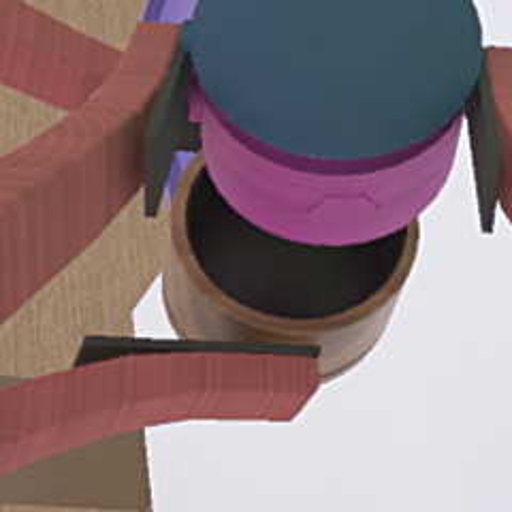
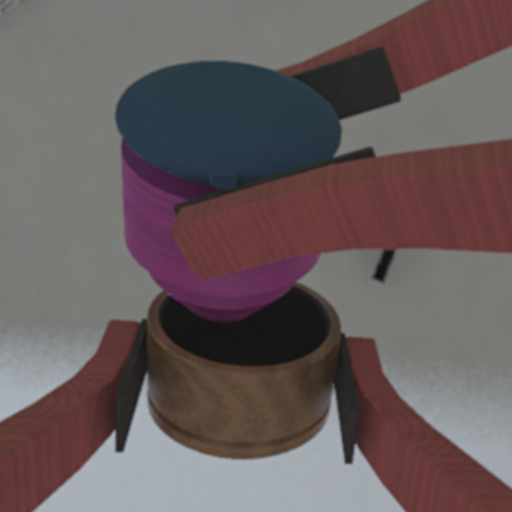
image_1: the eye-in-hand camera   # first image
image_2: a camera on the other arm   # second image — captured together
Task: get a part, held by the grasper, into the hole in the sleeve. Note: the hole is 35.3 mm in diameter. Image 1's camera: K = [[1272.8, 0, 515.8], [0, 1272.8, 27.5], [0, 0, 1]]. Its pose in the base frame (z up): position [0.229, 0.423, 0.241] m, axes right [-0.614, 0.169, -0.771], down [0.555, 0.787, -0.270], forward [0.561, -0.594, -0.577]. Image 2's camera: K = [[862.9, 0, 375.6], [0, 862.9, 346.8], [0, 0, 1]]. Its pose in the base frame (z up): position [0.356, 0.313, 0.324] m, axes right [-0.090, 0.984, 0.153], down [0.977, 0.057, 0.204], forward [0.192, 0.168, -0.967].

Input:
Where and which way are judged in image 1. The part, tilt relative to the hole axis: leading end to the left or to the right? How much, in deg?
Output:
Right, 7°

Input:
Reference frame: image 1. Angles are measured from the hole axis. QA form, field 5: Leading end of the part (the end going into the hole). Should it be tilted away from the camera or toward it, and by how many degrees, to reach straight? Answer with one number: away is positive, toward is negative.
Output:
-2°

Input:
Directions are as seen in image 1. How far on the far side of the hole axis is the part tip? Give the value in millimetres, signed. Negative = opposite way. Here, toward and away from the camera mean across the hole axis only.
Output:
7

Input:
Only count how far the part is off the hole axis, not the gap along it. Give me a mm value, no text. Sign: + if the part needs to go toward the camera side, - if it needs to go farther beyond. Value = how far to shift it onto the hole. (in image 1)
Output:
7

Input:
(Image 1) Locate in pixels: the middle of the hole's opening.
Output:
[298, 217]

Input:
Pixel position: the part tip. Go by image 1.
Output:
[327, 186]

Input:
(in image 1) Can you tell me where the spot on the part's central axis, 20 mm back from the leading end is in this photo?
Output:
[332, 120]

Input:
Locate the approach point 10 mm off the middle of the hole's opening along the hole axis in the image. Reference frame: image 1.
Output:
[307, 186]

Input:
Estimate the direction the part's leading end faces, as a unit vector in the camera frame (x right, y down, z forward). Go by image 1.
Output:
[-0.15, 0.61, 0.77]

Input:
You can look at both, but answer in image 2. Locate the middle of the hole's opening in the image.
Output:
[246, 316]

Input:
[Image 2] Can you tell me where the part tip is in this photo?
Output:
[222, 298]

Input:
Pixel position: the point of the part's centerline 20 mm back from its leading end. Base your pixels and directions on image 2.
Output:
[226, 221]

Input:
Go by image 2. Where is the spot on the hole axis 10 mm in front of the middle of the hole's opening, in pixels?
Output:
[248, 276]

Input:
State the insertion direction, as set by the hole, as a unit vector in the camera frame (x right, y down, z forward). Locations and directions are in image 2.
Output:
[-0.14, 0.82, 0.55]

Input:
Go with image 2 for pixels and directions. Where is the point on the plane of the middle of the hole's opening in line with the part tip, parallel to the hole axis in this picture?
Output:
[221, 302]

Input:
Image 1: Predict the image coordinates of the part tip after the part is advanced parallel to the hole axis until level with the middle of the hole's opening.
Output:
[326, 190]
